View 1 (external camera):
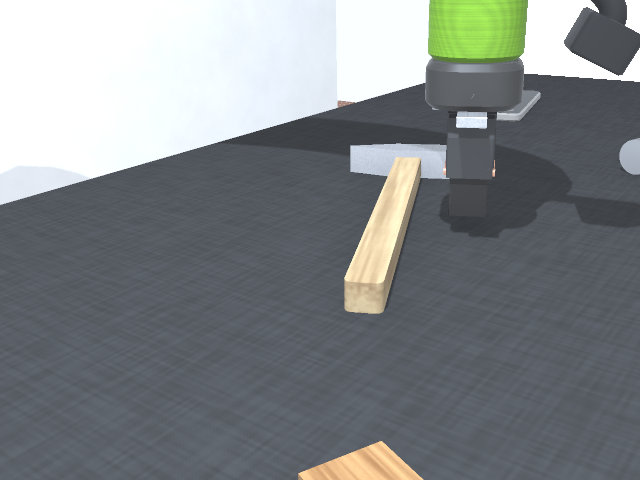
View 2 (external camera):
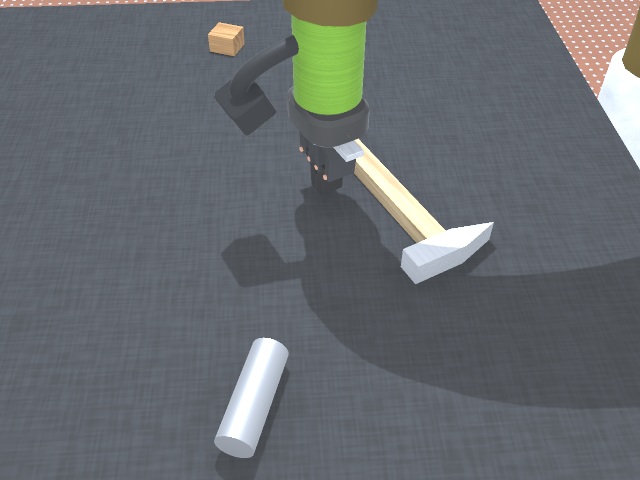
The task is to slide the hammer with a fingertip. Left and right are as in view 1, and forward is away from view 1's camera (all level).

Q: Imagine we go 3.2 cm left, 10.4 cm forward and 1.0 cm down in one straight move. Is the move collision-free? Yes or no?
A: No
